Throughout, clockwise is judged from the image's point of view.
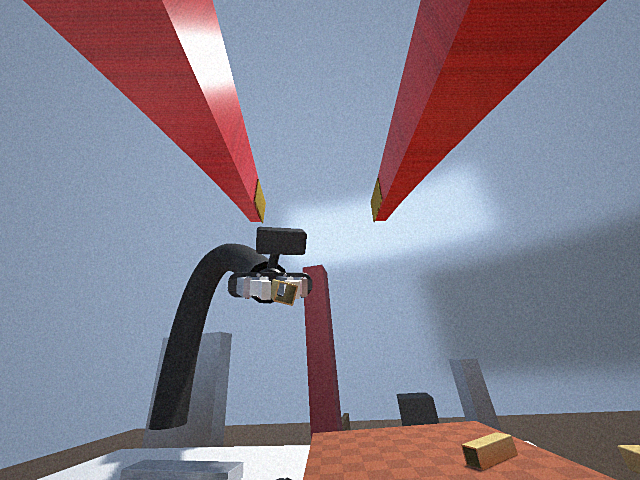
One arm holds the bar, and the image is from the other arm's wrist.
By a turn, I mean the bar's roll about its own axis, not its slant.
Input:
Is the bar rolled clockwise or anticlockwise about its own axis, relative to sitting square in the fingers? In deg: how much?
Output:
Clockwise, 14.3°
